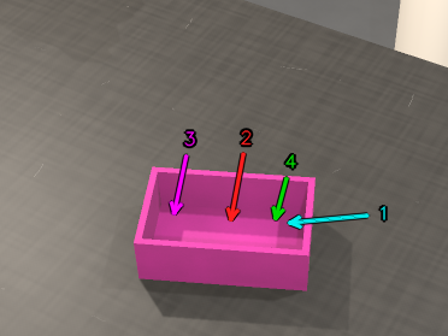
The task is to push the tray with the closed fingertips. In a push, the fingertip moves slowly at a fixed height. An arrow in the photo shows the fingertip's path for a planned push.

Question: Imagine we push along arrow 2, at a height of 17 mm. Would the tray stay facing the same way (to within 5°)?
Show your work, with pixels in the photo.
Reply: The push goes from (243, 154) to (231, 219).
In the photo, it goes mostly down.
The center of mass is at (228, 232). Projected to the push's height, it's at (227, 226).
The push's line passes through the center of mass.
Pushing down, through the center of mass, slides it with almost no turn.
Answer: Yes
